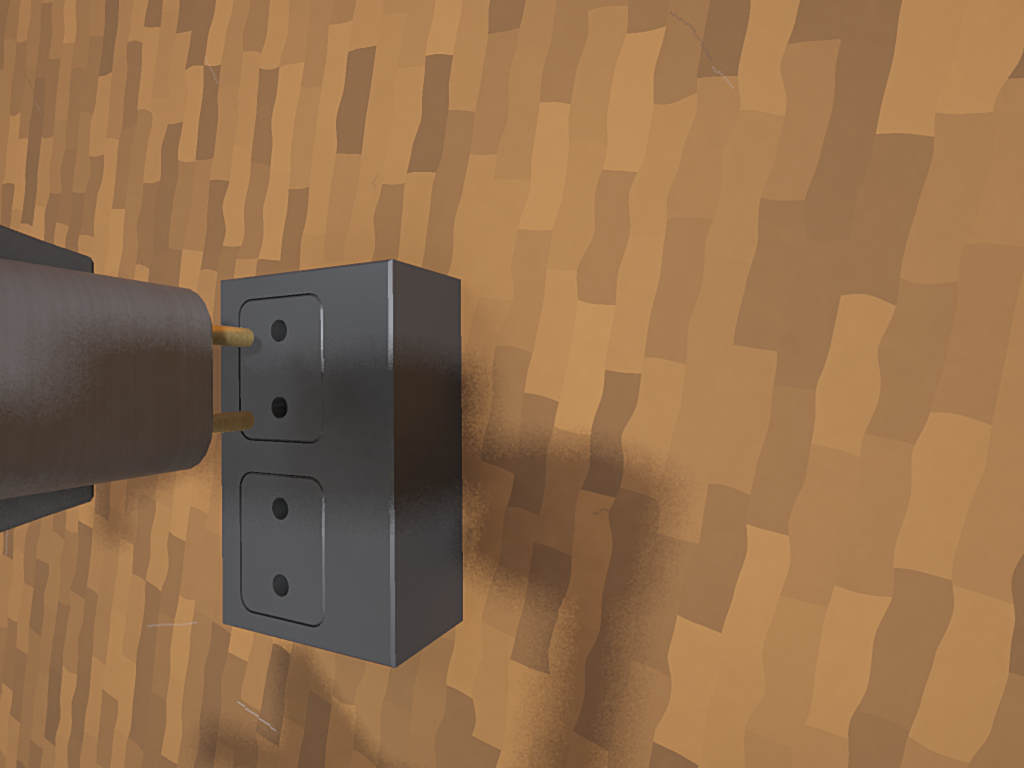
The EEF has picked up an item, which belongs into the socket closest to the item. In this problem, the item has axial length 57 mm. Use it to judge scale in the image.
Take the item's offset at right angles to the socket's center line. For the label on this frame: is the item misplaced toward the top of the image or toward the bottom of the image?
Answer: Bottom
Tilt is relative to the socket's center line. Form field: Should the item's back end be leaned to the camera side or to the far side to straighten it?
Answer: The back end should be leaned 4° to the far side.
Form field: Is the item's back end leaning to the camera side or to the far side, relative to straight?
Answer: The back end leans 4° to the camera side.
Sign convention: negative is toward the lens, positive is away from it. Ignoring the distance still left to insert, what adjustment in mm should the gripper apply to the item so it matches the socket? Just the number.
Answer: 1
